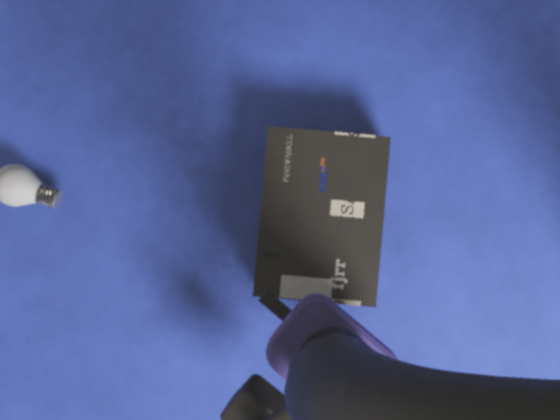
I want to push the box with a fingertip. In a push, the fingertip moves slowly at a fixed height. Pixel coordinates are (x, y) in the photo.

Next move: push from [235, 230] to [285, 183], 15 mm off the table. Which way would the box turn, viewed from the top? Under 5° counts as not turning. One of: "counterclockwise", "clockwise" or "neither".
clockwise
